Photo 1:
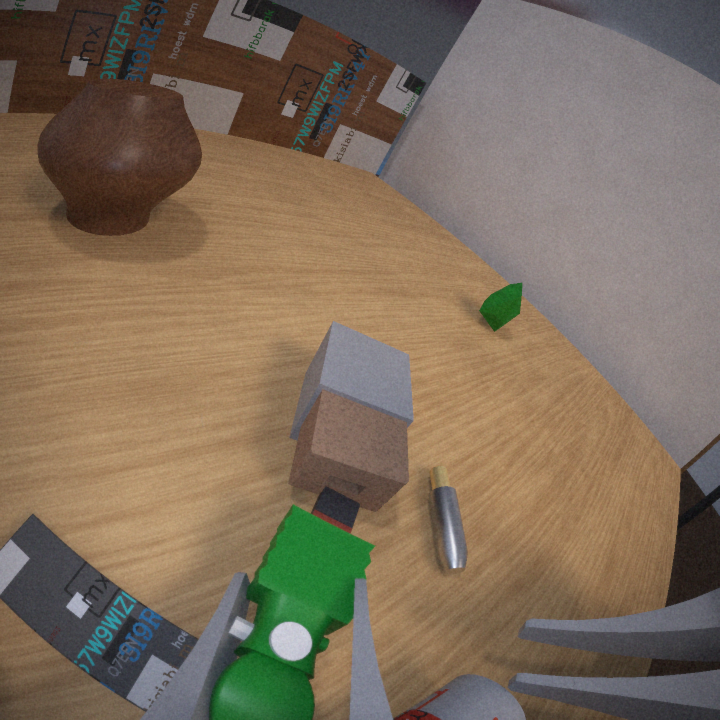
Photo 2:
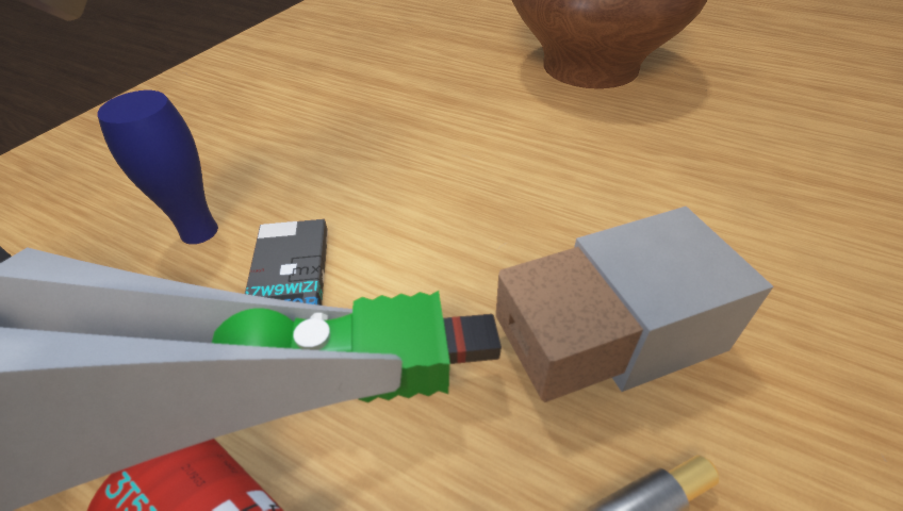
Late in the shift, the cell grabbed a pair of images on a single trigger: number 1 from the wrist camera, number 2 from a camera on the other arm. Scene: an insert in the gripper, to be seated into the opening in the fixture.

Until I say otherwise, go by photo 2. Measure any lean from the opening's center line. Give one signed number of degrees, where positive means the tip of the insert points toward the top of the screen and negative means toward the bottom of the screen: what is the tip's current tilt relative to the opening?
-13
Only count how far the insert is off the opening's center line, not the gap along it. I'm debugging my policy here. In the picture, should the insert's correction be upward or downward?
Downward
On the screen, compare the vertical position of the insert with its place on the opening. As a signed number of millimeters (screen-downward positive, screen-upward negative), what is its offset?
-2 mm
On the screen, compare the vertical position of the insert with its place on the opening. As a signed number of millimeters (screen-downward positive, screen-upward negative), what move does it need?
+2 mm
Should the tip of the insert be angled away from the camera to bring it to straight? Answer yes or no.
yes
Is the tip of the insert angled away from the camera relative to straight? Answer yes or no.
no
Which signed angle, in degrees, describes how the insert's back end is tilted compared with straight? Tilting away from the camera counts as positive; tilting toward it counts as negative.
+5°
